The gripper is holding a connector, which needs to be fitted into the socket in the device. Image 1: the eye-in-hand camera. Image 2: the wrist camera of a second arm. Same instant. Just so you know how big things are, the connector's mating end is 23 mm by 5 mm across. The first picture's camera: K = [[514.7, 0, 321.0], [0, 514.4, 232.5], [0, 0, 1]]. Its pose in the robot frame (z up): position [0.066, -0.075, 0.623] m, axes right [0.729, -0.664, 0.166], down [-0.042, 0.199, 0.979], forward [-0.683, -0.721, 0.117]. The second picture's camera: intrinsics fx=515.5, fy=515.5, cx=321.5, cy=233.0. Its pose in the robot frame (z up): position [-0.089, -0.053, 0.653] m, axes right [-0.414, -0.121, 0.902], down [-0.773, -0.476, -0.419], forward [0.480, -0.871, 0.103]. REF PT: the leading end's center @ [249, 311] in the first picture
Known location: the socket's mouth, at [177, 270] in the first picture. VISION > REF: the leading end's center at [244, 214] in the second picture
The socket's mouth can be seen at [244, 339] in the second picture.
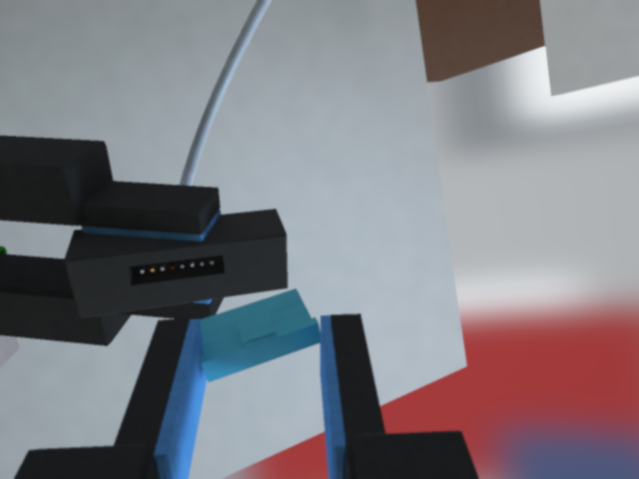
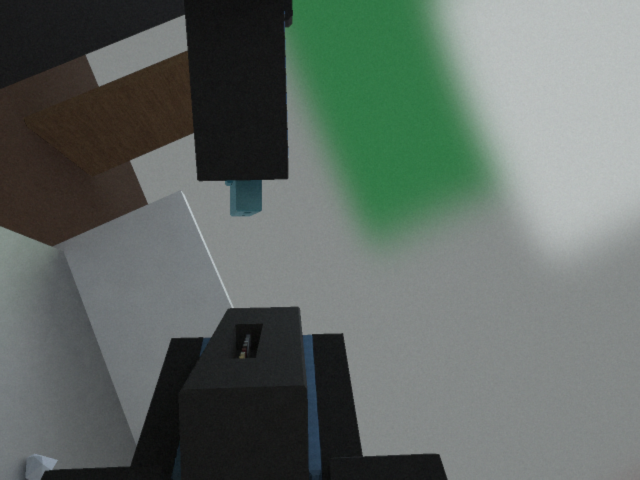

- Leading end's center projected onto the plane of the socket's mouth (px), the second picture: [247, 320]
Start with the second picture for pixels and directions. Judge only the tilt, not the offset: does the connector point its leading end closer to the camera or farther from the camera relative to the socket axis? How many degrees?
4° closer
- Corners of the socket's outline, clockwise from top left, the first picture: [127, 266], [223, 254], [225, 273], [131, 285]
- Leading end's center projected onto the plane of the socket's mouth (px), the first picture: [237, 259]
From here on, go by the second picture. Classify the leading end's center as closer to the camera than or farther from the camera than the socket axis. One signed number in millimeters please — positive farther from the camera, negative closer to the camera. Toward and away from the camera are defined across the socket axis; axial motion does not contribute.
15
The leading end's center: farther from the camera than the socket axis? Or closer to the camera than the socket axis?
Farther
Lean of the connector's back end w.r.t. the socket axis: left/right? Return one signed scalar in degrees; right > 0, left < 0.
0
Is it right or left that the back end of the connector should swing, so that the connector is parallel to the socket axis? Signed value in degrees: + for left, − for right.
0
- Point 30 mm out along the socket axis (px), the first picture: [180, 346]
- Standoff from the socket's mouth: 23 mm
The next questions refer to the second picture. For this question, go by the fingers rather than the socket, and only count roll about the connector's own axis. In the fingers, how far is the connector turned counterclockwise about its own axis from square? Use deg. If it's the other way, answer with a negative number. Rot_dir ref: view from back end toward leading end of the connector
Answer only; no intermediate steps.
9
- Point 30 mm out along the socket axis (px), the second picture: [240, 178]
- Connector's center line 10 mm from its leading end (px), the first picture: [259, 339]
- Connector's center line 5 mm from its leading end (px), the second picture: [244, 190]
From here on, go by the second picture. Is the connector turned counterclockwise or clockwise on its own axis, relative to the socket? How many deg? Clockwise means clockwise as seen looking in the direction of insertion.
9° counterclockwise
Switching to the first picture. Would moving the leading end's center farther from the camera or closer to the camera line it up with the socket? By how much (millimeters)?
1 mm farther
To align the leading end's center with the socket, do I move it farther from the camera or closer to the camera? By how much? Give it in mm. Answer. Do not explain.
1 mm farther
